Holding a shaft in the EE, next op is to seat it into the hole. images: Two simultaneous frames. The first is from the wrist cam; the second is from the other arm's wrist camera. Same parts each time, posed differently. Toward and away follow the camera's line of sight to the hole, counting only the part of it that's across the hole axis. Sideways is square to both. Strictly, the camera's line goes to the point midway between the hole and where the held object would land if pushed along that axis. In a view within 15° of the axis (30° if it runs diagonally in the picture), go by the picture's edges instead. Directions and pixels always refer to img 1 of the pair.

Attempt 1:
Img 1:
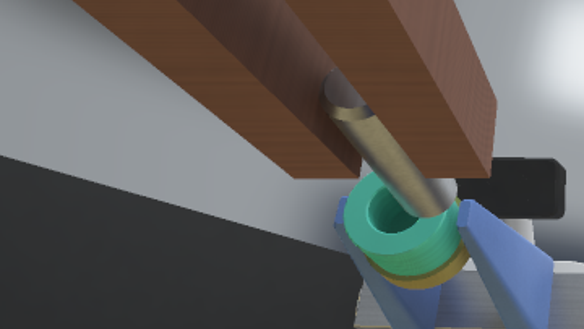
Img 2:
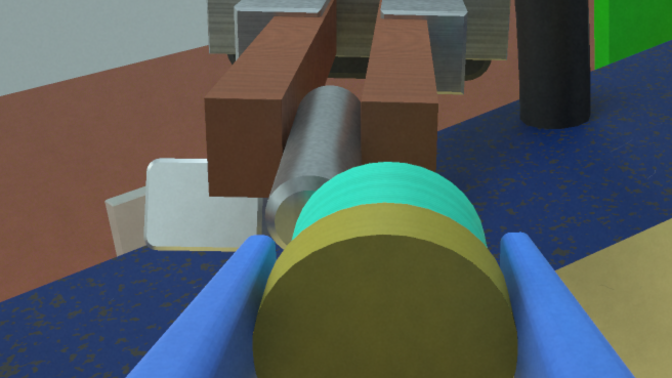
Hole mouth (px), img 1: (395, 207)
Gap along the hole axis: 9 mm

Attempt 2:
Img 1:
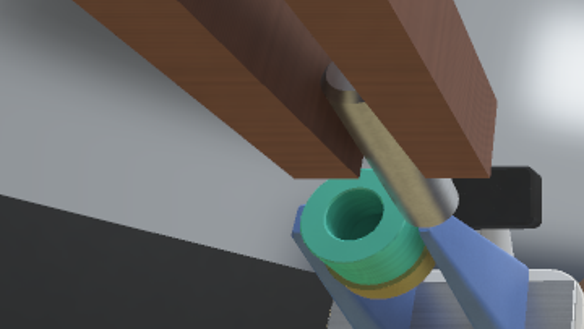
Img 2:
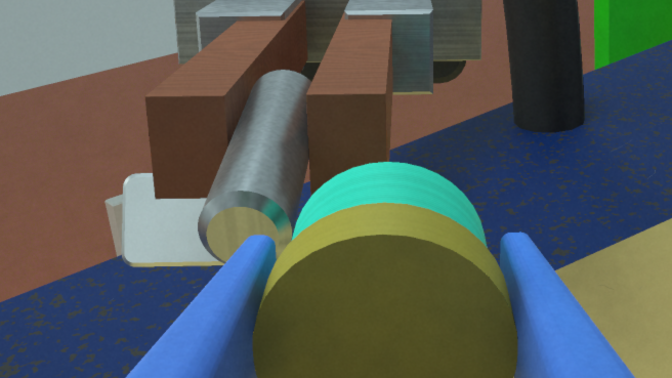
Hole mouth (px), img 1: (353, 213)
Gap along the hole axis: 6 mm

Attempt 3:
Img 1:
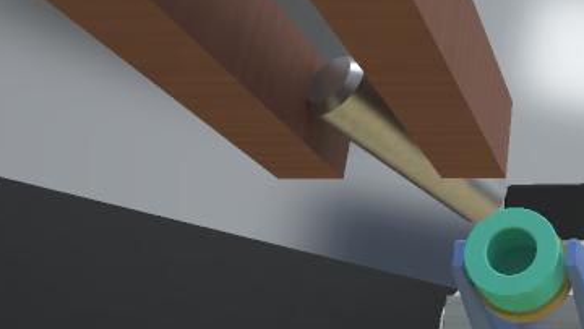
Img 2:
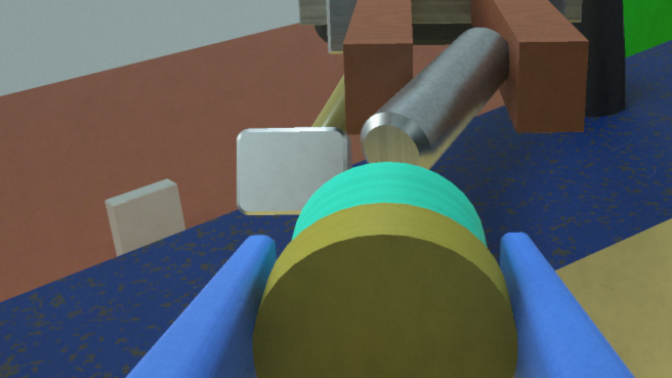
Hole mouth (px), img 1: (511, 250)
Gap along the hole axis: 31 mm
